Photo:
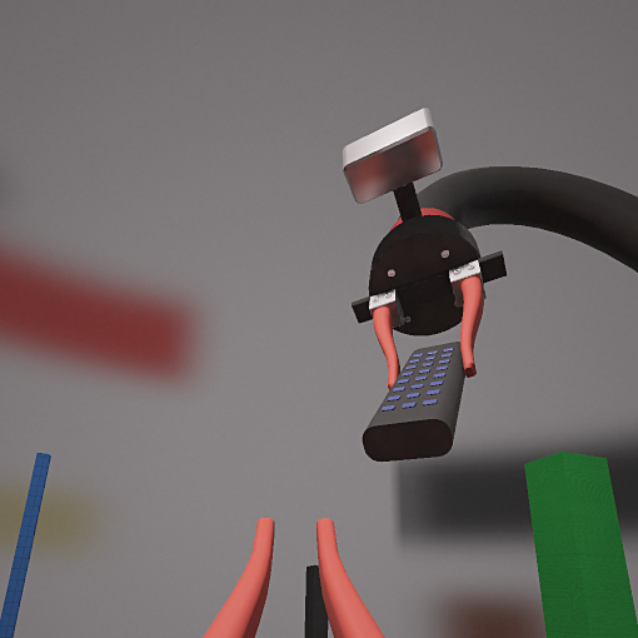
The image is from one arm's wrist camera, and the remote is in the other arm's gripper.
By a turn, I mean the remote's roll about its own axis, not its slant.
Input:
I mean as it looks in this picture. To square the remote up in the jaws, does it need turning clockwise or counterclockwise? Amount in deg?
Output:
Counterclockwise, 5°
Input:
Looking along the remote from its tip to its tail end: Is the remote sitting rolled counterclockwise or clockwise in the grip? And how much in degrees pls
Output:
Clockwise, 5°
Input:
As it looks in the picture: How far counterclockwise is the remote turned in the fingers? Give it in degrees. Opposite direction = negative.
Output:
-5
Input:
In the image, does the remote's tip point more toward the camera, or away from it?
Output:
Toward
